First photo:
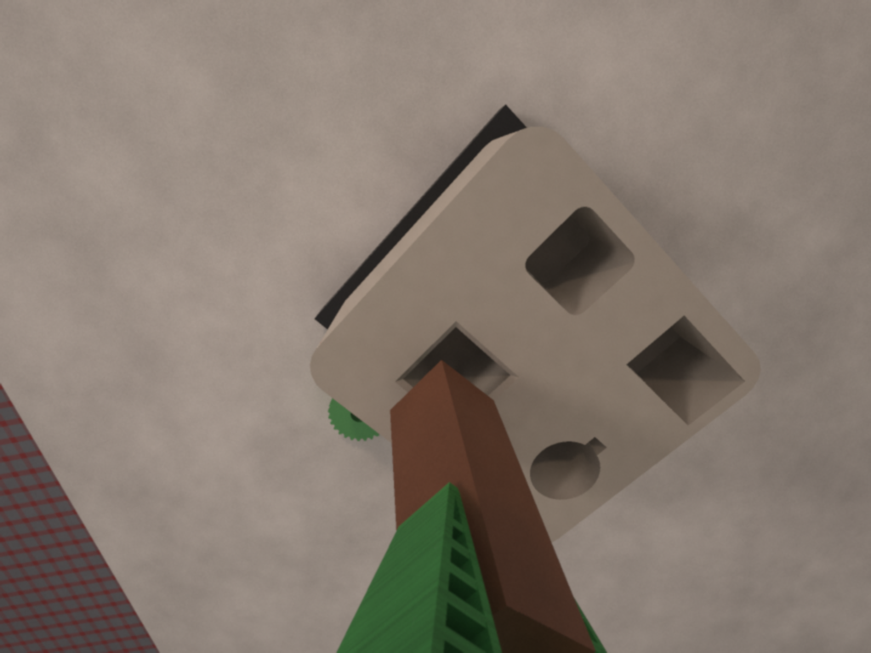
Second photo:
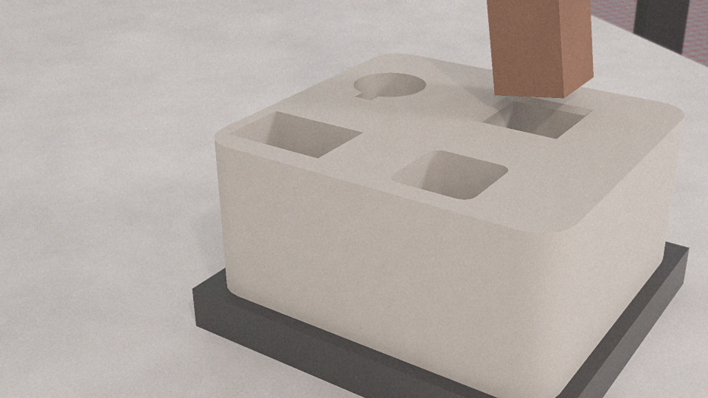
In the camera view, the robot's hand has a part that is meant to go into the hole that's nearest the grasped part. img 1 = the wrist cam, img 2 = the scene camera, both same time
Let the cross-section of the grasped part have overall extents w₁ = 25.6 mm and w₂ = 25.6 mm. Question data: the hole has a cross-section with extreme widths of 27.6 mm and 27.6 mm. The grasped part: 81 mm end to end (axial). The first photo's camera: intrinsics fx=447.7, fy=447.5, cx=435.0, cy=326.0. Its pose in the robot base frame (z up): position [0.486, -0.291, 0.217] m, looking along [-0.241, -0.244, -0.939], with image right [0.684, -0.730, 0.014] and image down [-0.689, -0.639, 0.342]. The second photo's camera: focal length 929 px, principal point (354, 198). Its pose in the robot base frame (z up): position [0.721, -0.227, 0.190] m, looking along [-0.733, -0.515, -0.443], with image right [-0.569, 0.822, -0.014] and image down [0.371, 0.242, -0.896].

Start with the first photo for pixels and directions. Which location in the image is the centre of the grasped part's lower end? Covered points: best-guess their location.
(442, 404)
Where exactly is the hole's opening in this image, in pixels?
(457, 379)
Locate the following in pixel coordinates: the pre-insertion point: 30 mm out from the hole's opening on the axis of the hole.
(463, 425)
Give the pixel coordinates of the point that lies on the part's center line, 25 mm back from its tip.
(453, 455)
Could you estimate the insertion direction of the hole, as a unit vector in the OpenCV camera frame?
[-0.01, -0.34, 0.94]
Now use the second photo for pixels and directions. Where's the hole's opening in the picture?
(532, 114)
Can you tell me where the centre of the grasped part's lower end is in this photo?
(544, 86)
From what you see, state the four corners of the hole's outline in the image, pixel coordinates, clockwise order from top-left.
(478, 119), (514, 95), (586, 110), (553, 135)
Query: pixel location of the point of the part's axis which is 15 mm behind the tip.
(541, 43)
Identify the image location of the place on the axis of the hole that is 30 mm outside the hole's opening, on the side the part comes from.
(539, 30)
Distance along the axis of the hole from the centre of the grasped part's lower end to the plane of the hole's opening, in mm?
8.1 mm
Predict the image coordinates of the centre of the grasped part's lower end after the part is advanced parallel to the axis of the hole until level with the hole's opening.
(542, 108)
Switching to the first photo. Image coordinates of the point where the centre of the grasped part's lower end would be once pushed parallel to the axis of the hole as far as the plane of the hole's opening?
(441, 393)
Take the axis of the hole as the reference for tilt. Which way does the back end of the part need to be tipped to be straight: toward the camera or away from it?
The back end needs to be tipped toward the camera.
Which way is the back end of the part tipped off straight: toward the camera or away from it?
The back end is tipped away from the camera.
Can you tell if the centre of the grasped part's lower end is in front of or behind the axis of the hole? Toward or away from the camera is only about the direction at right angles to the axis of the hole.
Behind
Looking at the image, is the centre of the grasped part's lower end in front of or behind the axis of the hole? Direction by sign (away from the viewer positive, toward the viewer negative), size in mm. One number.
5.1
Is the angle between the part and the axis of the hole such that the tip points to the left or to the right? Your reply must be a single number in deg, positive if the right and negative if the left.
-6
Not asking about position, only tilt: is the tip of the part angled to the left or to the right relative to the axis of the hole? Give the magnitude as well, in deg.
6° left
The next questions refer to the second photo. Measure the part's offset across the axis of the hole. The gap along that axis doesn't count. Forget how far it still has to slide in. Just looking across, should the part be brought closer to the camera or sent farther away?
closer
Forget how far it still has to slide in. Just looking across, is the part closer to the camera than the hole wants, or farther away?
farther away
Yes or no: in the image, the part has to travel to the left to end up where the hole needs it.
Yes
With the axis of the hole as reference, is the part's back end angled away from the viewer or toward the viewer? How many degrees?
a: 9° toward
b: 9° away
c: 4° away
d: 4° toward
c
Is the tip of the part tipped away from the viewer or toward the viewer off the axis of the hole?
Toward
